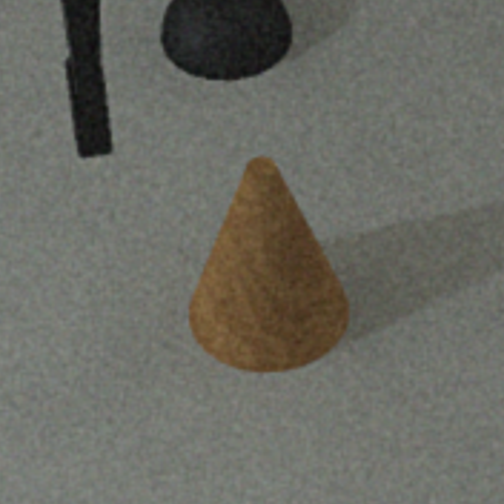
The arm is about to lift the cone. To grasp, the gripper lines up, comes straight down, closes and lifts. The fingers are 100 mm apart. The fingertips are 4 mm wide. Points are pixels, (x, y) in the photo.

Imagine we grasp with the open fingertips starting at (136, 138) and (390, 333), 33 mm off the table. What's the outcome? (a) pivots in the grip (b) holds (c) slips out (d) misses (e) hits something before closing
b
